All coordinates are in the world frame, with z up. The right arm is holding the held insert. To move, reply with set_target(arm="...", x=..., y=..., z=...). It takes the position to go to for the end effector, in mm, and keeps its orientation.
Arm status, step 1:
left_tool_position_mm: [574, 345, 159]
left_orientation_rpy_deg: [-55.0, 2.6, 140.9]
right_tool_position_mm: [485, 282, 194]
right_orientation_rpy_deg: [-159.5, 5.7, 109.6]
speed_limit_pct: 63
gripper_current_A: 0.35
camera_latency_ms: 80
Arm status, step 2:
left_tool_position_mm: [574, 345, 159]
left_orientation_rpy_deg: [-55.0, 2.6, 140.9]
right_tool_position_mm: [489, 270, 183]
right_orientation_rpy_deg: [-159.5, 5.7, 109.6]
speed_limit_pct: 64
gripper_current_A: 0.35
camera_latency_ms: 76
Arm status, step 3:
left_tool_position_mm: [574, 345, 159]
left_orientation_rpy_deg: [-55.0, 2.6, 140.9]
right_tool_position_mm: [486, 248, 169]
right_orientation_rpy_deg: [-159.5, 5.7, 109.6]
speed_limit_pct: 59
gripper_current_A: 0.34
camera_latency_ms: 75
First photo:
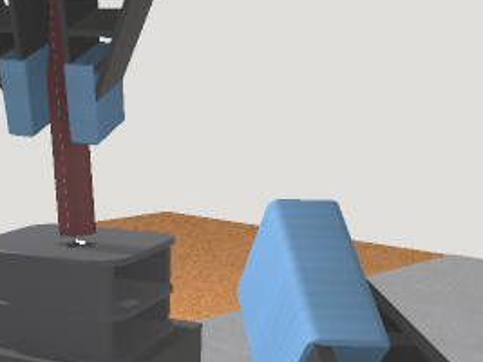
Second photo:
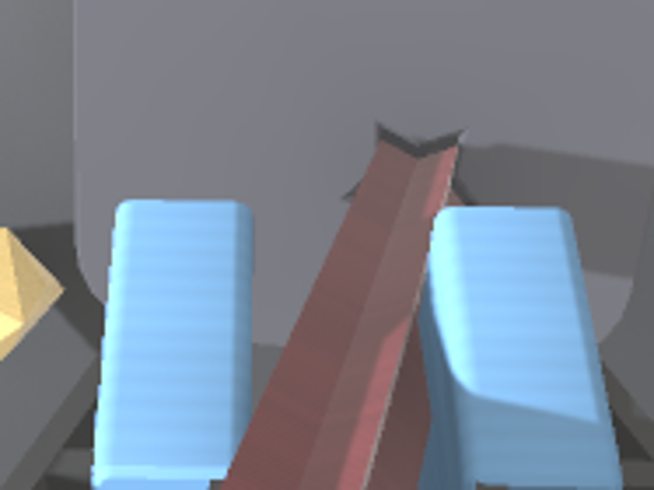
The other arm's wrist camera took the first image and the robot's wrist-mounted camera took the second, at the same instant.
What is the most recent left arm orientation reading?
[-55.0, 2.6, 140.9]
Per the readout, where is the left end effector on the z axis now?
159 mm
